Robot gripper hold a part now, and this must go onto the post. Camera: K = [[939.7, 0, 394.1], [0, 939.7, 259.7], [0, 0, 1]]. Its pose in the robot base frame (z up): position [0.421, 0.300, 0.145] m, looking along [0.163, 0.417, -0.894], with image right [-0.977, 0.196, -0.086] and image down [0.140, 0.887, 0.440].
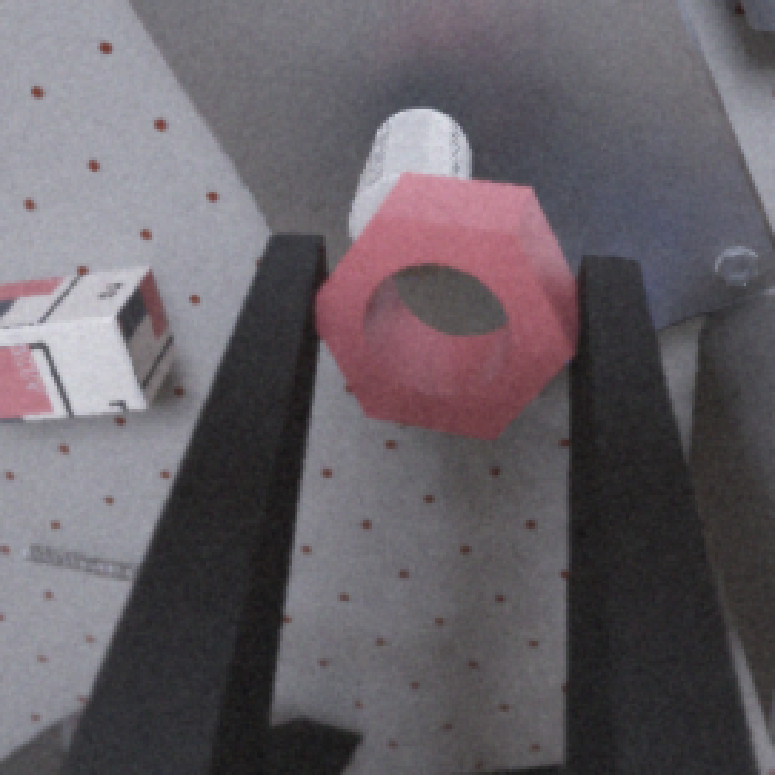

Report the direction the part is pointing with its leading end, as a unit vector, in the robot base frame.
[-0.15, 0.04, -0.99]
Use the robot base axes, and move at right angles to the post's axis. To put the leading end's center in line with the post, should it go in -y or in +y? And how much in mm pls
-y, 1.6 mm
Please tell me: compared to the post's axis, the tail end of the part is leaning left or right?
left
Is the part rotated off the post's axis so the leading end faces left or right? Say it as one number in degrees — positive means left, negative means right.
-9
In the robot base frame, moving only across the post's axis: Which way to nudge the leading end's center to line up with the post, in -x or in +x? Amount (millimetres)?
+x, 5.1 mm
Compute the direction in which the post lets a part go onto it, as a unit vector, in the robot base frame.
[0.00, 0.00, -1.00]
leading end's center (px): [459, 277]
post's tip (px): [407, 229]
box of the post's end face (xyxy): [350, 175, 465, 281]
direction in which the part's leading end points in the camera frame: [0.24, -0.42, 0.87]
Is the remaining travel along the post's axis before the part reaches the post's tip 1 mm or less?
no
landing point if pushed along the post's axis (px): [461, 236]
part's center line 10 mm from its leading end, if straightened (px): [456, 333]
